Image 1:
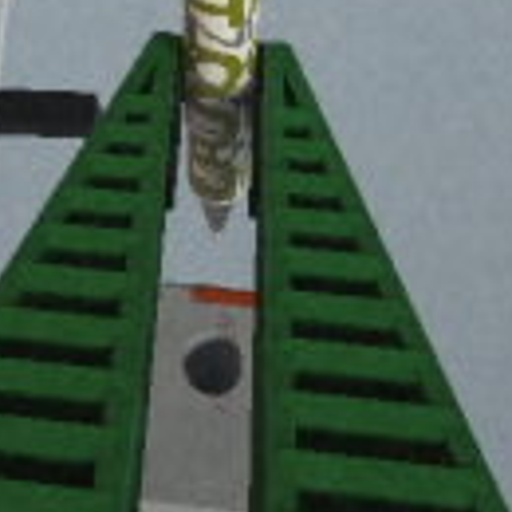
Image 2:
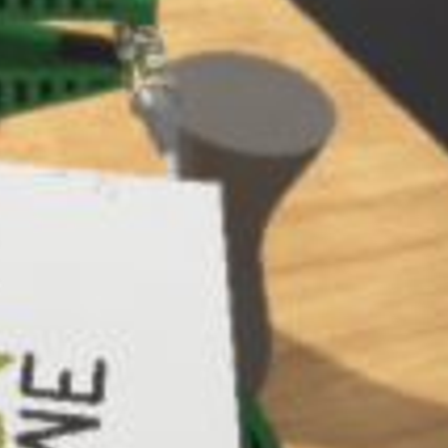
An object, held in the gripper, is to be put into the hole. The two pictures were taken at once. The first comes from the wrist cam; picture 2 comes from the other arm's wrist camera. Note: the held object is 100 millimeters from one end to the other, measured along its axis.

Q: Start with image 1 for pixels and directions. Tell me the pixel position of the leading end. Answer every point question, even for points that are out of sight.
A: (216, 237)

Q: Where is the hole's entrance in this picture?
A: (212, 362)

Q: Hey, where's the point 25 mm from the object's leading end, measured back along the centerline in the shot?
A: (217, 166)

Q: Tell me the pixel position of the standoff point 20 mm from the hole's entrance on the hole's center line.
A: (217, 297)

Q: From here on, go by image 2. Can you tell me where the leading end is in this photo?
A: (175, 179)

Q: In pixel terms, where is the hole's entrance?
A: (111, 253)

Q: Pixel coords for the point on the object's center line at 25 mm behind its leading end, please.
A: (153, 95)

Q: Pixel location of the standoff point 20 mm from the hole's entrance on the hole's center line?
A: (115, 169)

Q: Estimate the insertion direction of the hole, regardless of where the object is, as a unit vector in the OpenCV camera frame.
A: [-0.10, 0.51, -0.85]

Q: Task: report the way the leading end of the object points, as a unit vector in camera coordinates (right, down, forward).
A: [0.05, 0.50, -0.87]

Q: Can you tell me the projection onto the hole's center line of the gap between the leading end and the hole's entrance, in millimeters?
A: 20

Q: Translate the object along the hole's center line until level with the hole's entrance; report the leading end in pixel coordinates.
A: (176, 263)

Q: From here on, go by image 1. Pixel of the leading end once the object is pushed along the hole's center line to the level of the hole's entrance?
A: (212, 301)

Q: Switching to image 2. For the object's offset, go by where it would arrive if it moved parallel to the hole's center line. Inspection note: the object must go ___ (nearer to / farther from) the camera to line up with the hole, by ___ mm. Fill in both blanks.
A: Nearer to, 1 mm

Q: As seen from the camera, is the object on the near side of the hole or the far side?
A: far
